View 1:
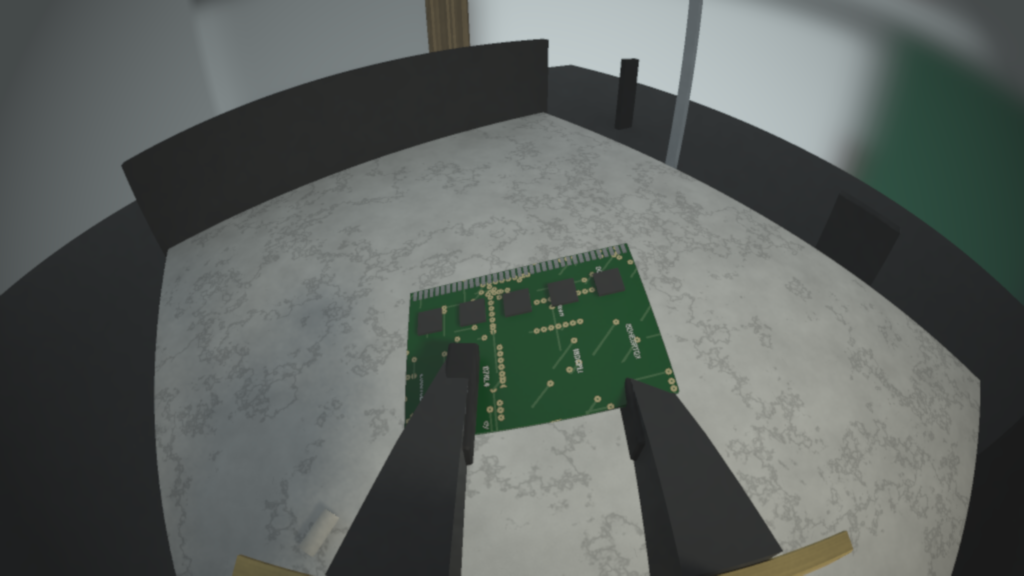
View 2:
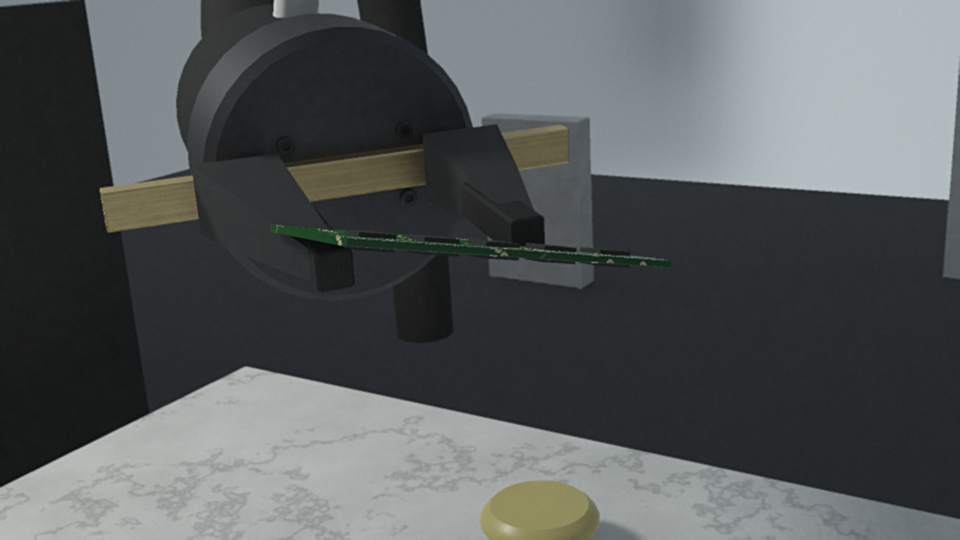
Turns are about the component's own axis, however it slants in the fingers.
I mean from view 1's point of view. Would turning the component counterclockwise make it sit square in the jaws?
no
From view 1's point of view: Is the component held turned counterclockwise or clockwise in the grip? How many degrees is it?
13° counterclockwise
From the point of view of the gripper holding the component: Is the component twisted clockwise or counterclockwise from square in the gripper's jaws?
counterclockwise
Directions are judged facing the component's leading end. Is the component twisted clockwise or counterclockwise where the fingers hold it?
clockwise
